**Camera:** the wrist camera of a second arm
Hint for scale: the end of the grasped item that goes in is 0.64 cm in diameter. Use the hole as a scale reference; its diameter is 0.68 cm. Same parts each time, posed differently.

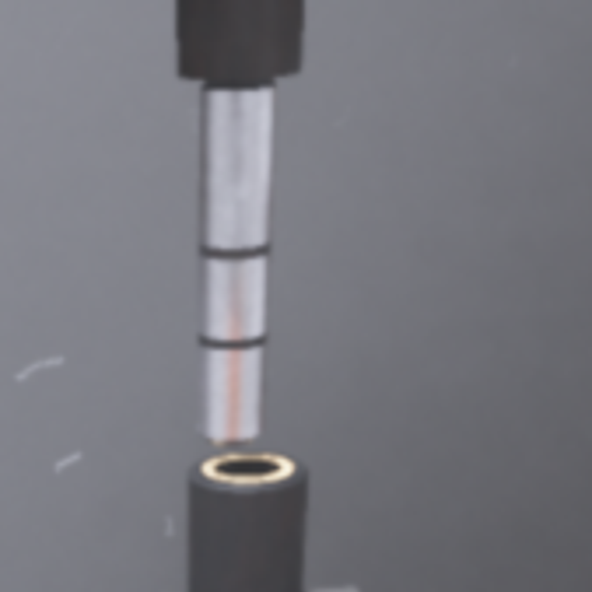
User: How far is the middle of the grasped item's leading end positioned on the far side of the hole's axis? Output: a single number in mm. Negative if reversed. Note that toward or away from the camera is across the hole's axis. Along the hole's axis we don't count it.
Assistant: +0.1
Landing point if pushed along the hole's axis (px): (229, 468)
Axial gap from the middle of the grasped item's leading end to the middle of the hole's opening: 2.9 mm

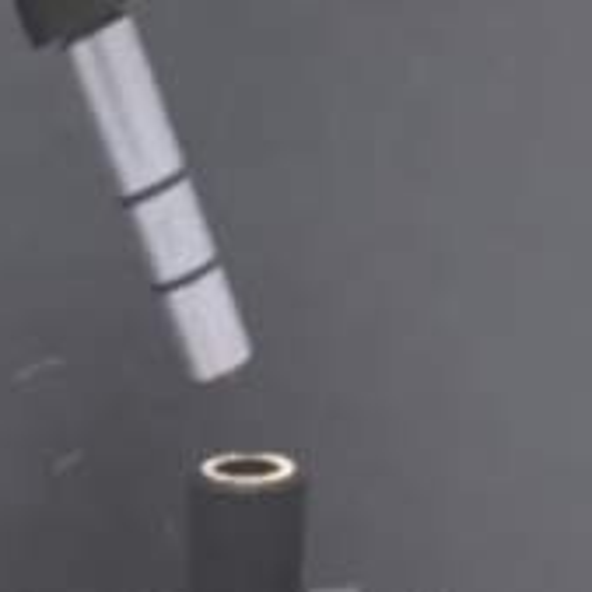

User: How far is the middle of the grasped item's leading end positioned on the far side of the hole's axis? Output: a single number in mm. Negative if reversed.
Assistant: -0.9
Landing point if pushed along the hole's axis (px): (221, 471)
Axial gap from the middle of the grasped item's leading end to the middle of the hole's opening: 9.0 mm

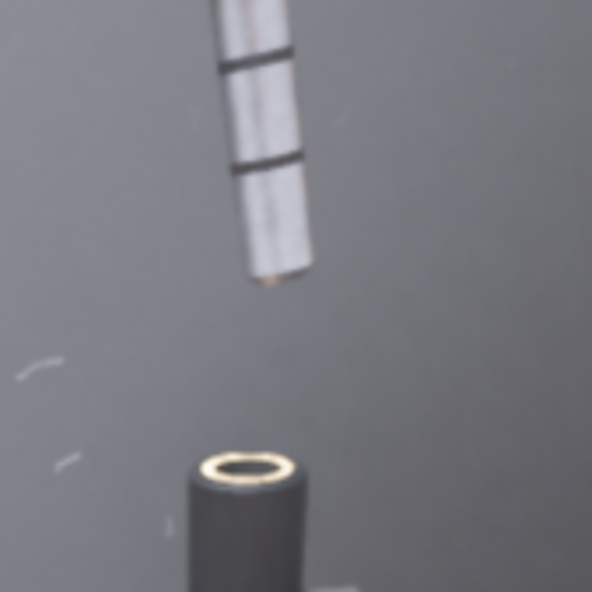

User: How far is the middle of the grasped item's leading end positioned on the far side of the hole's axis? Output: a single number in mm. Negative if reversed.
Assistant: +0.8
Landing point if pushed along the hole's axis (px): (273, 465)
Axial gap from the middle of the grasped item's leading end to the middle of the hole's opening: 16.7 mm

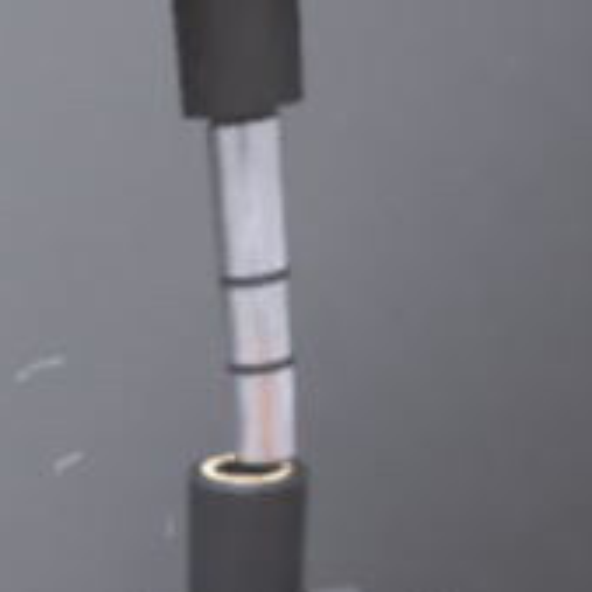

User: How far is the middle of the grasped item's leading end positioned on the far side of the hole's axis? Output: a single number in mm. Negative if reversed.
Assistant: +1.1
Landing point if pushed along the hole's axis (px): (266, 464)
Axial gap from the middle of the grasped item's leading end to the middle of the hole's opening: 0.4 mm

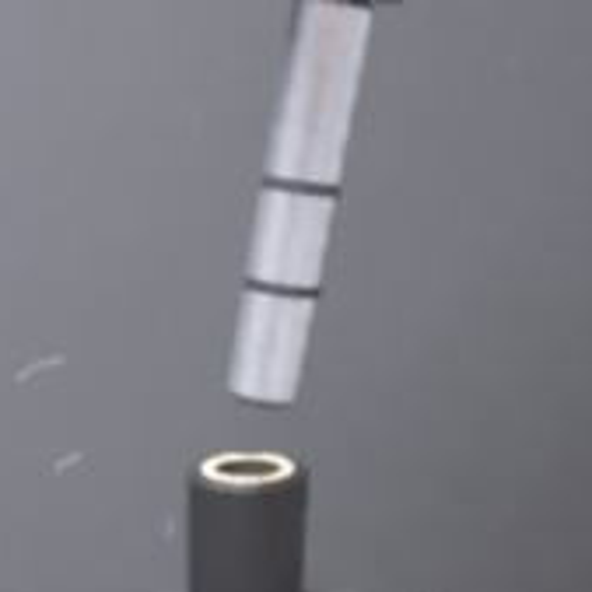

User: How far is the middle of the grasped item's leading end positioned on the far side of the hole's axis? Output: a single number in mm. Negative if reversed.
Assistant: -9.0
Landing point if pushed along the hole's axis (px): (258, 497)
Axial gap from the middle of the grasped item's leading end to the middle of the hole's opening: 8.3 mm

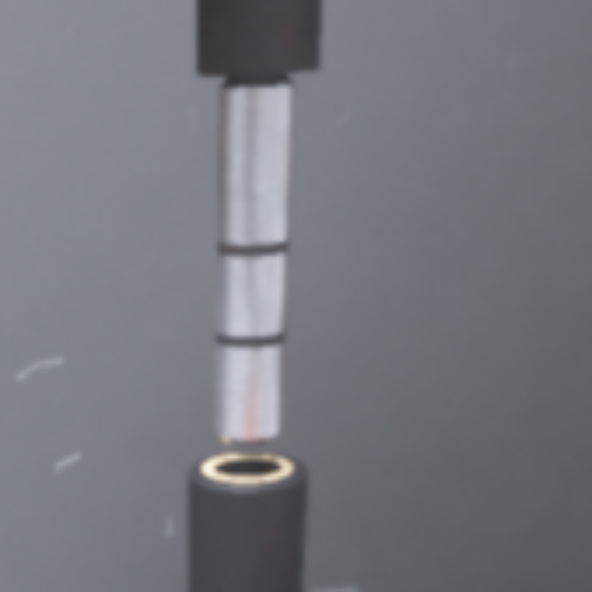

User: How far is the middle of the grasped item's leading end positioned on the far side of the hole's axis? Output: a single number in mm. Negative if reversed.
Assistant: 0.0
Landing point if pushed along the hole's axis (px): (247, 468)
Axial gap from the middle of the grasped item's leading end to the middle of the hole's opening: 2.7 mm

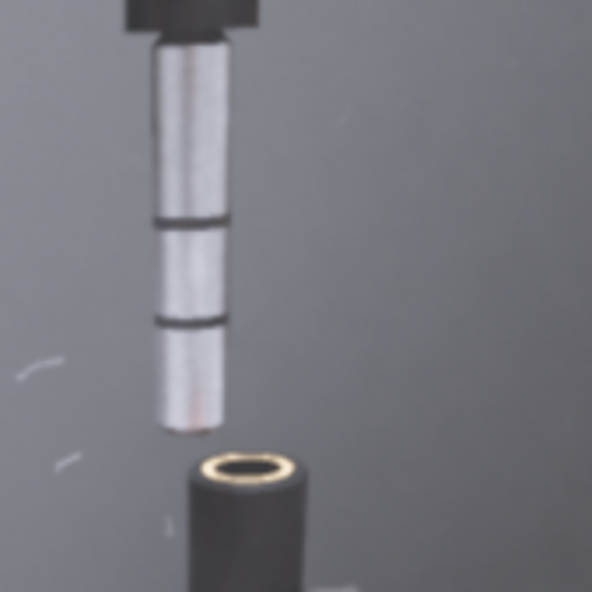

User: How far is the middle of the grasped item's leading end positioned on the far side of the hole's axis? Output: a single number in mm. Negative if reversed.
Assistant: -8.0
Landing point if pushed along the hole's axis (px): (191, 495)
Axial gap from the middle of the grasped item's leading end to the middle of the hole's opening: 5.9 mm

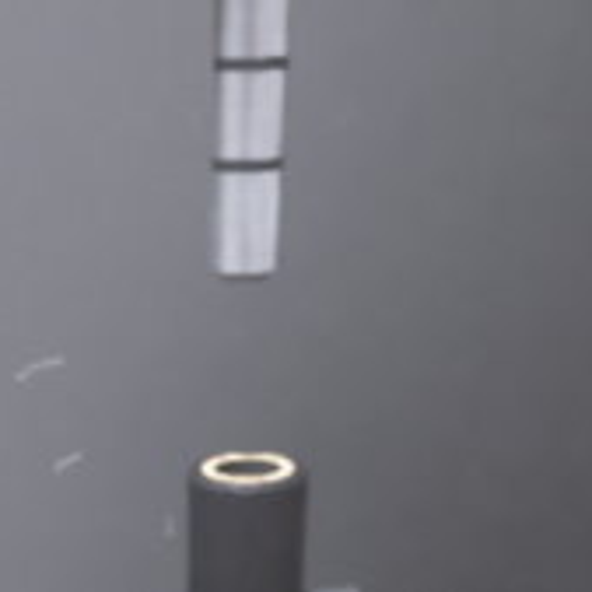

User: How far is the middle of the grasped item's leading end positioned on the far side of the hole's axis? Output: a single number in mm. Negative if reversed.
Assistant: +4.4
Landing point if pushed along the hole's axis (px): (240, 454)
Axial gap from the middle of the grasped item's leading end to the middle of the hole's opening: 16.3 mm
